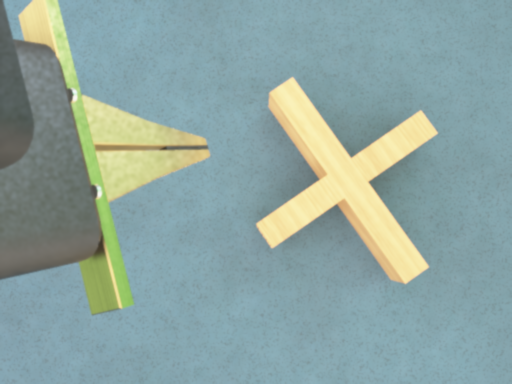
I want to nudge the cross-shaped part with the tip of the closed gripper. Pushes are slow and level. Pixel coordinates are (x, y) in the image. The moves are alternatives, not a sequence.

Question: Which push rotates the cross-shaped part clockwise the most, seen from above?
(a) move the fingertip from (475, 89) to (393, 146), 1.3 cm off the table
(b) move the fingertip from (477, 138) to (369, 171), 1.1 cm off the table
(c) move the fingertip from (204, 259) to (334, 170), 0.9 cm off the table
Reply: (c)

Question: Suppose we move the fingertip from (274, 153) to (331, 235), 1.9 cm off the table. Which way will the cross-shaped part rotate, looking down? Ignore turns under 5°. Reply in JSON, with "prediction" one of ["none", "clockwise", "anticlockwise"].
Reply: {"prediction": "anticlockwise"}

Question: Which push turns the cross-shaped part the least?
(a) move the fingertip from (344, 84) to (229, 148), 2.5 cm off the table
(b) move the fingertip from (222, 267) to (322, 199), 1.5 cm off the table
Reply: (b)

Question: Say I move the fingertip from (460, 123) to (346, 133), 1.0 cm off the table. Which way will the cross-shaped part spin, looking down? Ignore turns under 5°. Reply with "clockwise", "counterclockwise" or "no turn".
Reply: counterclockwise

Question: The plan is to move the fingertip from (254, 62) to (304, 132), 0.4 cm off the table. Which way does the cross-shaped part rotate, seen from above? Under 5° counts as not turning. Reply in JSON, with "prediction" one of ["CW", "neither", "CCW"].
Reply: {"prediction": "neither"}

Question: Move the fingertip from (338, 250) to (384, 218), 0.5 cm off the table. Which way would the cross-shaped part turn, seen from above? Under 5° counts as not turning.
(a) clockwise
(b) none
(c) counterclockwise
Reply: c

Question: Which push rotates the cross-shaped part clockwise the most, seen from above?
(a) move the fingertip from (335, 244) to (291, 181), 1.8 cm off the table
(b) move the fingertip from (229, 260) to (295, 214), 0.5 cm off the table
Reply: (a)

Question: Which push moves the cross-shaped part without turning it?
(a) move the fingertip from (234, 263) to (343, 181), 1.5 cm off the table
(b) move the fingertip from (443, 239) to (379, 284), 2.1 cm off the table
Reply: (a)
